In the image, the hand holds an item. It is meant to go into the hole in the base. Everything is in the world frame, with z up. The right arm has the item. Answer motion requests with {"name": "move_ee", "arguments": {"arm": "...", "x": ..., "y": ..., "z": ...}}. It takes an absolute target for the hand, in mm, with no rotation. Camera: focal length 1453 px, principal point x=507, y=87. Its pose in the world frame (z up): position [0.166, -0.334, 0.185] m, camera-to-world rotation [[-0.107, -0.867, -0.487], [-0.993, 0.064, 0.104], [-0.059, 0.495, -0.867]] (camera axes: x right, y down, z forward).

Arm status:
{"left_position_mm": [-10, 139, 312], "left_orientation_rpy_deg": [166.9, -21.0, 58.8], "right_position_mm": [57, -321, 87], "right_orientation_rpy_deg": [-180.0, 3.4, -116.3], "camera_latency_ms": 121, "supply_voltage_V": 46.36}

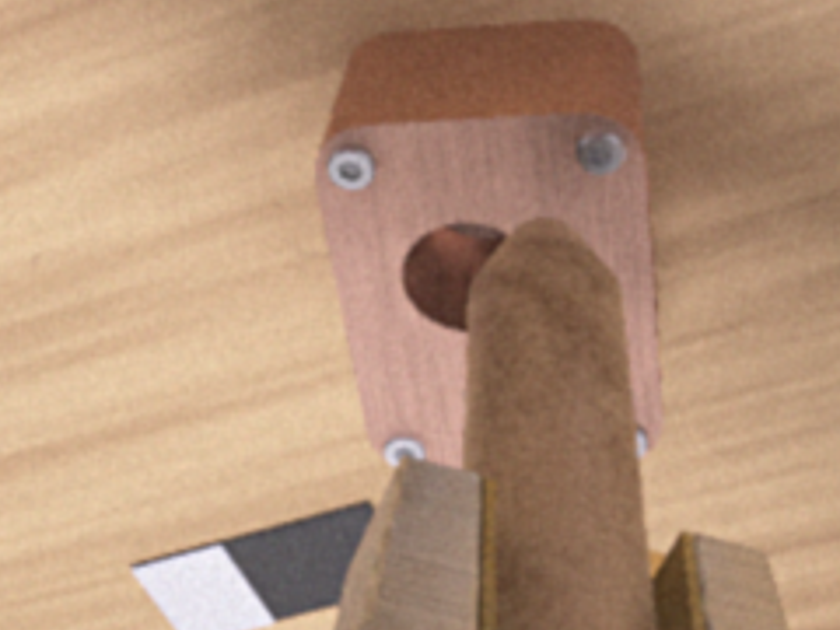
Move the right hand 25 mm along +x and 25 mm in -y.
{"name": "move_ee", "arguments": {"arm": "right", "x": 82, "y": -346, "z": 87}}
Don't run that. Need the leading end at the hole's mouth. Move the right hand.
{"name": "move_ee", "arguments": {"arm": "right", "x": 45, "y": -309, "z": 77}}
